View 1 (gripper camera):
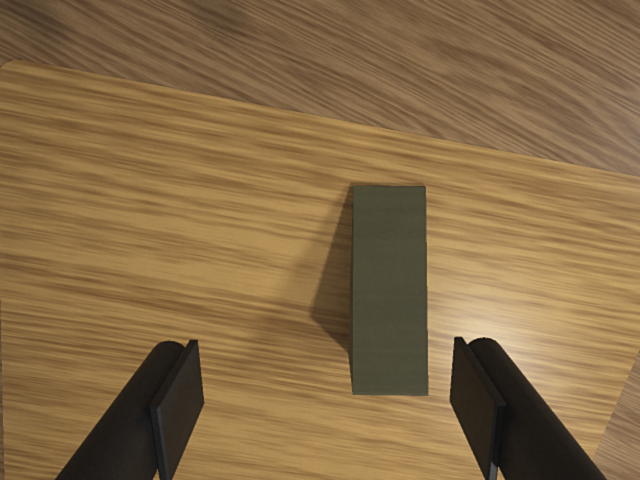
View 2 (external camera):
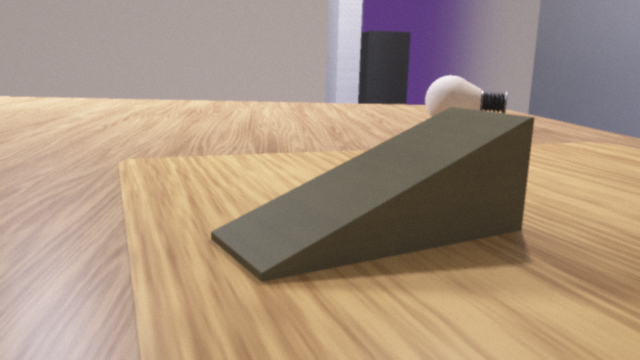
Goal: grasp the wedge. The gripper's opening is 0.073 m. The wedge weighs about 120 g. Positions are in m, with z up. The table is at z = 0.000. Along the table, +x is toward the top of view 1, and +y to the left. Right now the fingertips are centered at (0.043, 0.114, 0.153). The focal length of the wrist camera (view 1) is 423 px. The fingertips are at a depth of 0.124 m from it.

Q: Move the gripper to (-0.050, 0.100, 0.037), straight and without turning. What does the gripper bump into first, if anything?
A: The wedge

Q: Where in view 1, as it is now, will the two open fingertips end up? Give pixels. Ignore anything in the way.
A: (287, 397) and (406, 396)

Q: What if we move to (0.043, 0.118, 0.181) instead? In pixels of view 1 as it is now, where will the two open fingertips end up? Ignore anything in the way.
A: (152, 441) and (472, 439)

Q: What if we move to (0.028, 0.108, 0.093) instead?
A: (257, 324) and (423, 322)

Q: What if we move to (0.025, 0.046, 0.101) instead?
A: (400, 339) and (574, 337)

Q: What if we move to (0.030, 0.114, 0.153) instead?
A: (204, 408) and (447, 405)

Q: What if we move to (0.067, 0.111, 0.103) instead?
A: (240, 244) and (427, 241)

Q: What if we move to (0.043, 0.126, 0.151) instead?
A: (163, 367) and (408, 365)

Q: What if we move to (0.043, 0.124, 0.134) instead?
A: (187, 338) and (404, 336)

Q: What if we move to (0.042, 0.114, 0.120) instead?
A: (226, 322) and (424, 320)
